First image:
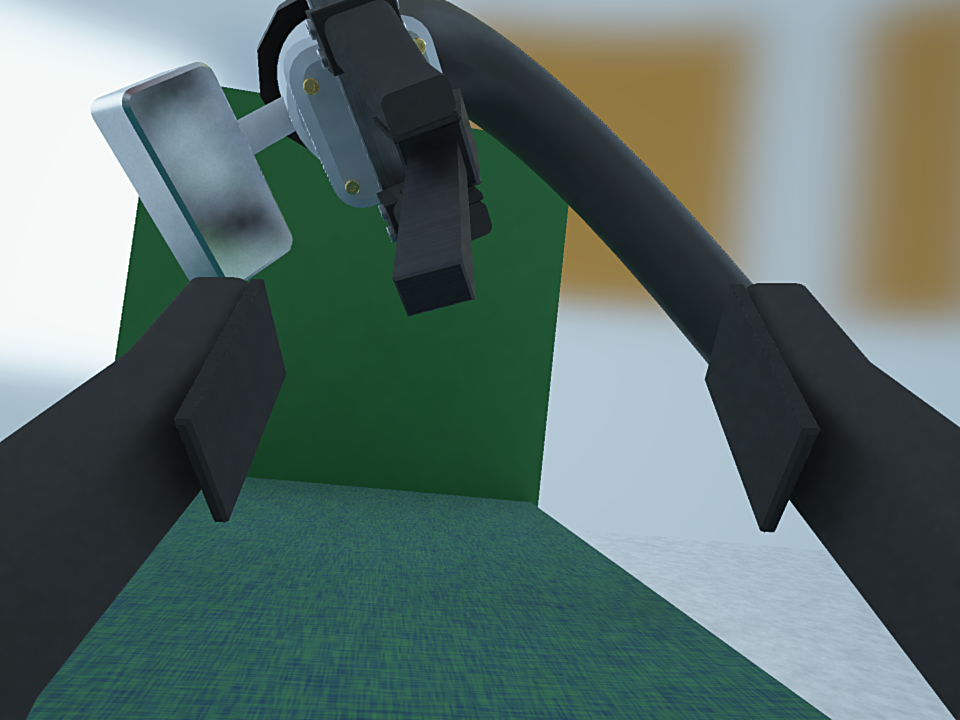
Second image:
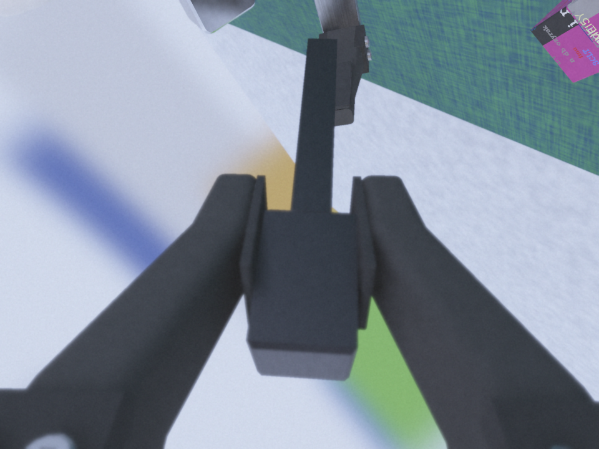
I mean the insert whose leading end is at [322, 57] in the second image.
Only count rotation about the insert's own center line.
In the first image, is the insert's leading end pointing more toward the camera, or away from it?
toward
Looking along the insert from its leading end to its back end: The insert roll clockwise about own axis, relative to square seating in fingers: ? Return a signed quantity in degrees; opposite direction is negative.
0.4
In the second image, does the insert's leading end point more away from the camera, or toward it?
away
